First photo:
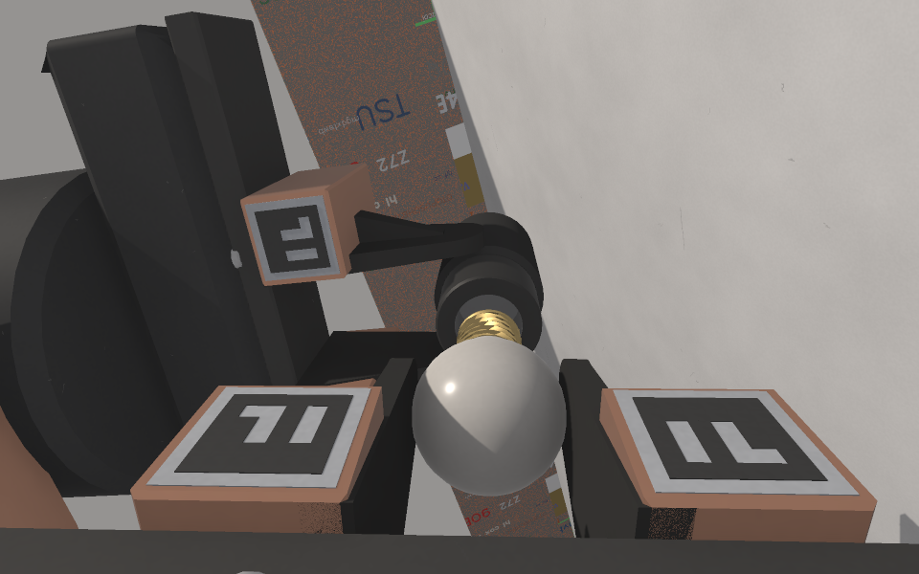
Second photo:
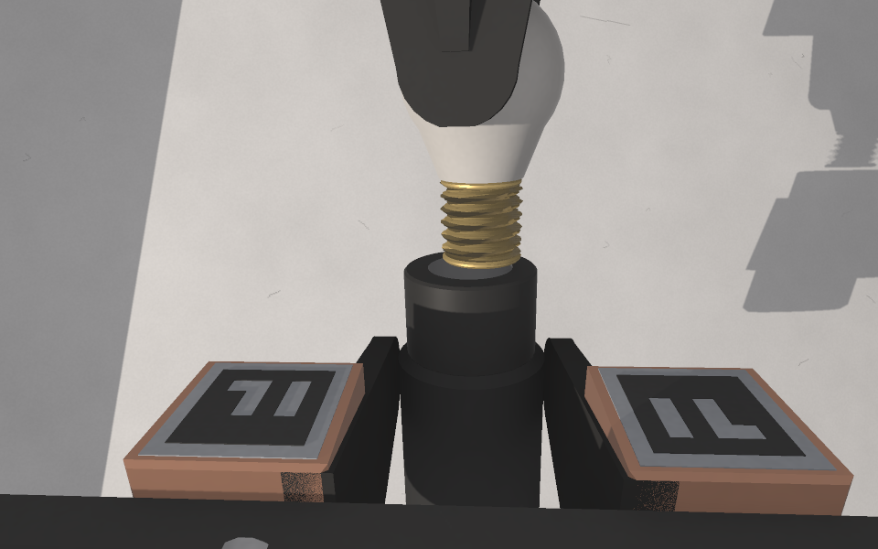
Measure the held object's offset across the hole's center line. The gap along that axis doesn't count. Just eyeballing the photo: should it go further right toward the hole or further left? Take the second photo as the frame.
It should go further left.
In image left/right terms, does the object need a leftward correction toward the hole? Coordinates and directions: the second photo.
Yes
